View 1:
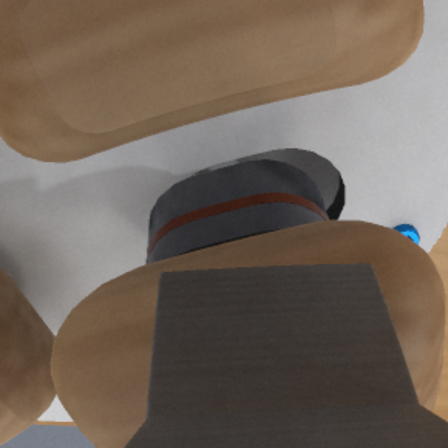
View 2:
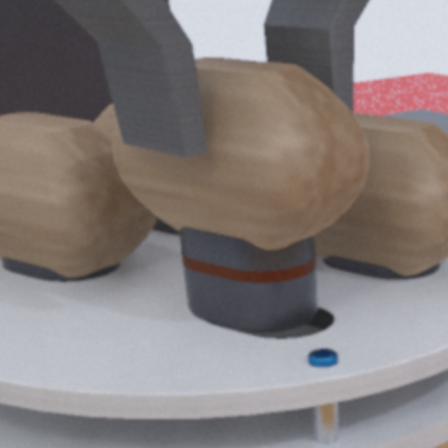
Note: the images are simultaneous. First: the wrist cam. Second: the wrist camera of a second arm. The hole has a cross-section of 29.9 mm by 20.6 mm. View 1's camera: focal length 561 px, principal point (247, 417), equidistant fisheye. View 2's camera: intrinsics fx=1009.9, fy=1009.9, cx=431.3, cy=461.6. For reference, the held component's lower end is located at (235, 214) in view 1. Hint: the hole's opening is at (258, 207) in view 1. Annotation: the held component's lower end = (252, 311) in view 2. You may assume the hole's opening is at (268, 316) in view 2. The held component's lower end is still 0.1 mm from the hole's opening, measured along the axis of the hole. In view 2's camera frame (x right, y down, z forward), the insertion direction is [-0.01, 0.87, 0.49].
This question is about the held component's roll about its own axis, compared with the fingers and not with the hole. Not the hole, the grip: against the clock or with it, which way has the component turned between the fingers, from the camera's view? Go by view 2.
against
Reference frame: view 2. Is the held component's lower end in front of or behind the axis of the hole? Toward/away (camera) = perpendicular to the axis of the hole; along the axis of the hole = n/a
Behind
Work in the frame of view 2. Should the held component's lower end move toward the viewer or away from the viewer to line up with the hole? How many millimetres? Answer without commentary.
Toward, 2.6 mm
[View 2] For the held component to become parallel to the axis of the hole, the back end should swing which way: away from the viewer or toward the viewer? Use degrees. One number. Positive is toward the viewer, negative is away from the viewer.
0.0
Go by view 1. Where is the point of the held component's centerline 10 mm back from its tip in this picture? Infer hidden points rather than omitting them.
(239, 250)
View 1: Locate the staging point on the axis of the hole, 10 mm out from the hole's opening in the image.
(265, 243)
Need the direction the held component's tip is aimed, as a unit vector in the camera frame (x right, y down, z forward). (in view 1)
[-0.09, -0.83, 0.55]
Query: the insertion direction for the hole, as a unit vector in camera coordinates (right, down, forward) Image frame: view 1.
[-0.09, -0.83, 0.55]
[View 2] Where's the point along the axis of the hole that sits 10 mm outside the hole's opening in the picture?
(264, 270)
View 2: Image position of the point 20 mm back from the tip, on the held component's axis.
(245, 218)
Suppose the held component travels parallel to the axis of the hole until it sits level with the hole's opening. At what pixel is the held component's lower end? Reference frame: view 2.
(252, 312)
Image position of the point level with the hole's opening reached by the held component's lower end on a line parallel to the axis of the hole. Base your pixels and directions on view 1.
(234, 213)
